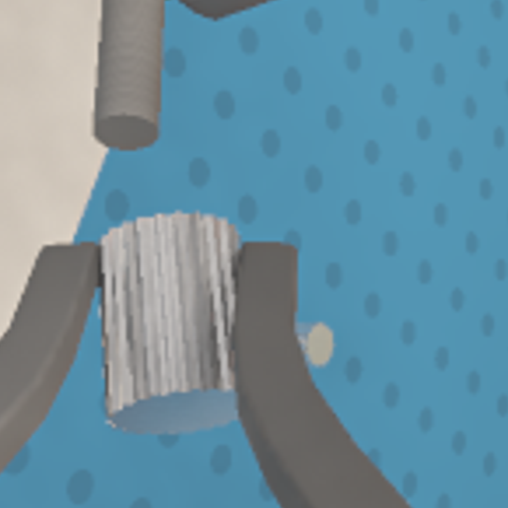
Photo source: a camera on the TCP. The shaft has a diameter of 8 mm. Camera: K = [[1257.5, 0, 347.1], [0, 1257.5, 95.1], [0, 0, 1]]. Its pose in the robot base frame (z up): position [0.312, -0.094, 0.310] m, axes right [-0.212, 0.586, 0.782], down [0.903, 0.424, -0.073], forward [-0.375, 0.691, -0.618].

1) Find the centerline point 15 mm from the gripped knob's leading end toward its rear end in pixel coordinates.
(179,364)
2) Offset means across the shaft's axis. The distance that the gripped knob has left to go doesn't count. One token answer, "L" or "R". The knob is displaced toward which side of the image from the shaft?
R
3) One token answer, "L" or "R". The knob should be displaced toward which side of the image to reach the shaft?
L
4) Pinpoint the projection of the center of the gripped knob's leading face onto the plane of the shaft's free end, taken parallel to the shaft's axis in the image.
(171,154)
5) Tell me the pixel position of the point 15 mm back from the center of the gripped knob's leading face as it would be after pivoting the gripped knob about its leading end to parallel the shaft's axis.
(164,362)
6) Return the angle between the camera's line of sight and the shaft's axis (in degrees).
57
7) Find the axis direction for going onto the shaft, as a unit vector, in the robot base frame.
[-0.95, 0.01, -0.33]
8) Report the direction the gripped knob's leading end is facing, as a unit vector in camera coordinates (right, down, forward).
[-0.15, -0.86, 0.48]
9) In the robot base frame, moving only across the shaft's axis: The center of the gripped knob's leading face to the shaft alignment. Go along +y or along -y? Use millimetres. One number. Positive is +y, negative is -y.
-7.2
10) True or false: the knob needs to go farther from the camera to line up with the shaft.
False
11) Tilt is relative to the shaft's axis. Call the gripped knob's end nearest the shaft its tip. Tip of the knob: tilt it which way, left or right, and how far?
6° to the right
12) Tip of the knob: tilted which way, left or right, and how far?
6° to the left
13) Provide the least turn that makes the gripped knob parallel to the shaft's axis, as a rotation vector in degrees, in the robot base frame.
[2, 2, -7]
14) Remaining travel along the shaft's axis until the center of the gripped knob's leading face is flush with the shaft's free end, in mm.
12.2 mm
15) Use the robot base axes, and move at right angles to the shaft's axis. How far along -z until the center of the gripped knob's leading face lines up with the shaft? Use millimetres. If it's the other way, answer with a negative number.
0.8
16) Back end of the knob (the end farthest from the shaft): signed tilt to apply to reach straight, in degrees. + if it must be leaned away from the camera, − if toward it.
-4°
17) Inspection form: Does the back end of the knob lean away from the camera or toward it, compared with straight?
The back end leans 4° away from the camera.
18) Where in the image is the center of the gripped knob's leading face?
(168,242)
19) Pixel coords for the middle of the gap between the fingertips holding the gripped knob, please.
(171,255)
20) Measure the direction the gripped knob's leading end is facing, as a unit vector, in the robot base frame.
[-0.93, -0.12, -0.35]
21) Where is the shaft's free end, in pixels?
(125,132)
